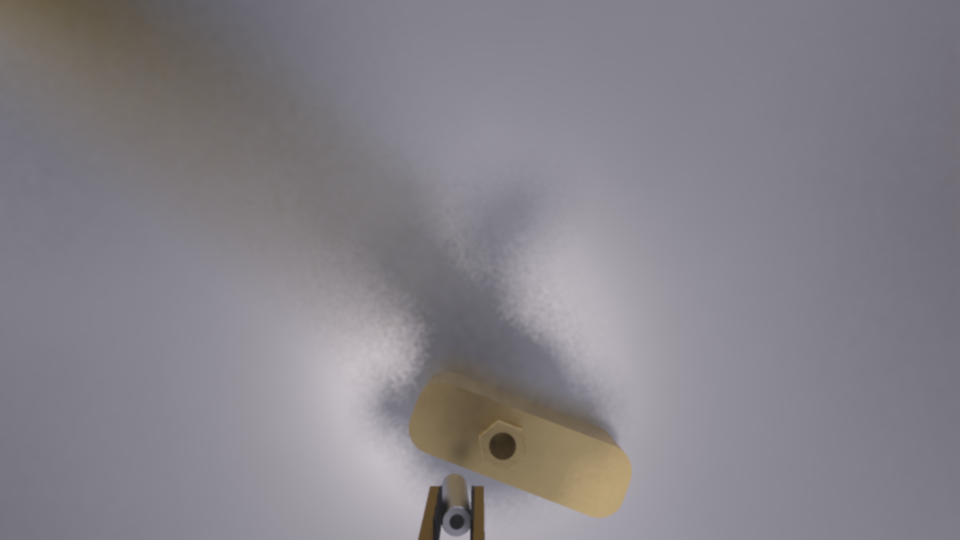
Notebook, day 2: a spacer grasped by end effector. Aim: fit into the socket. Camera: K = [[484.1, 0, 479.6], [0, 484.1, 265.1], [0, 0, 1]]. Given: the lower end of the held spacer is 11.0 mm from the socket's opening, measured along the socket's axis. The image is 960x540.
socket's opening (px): (502, 446)
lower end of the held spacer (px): (454, 486)
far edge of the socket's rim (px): (501, 459)
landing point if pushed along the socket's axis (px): (456, 474)
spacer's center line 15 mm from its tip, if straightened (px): (450, 505)
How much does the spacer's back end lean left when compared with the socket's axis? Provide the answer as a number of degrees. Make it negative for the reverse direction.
-6
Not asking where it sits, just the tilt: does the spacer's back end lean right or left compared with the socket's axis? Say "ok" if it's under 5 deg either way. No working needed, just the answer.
right
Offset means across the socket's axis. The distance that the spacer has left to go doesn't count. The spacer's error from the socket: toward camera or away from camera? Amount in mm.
Away from camera, 12 mm.
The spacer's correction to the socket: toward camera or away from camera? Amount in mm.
Toward camera, 12 mm.
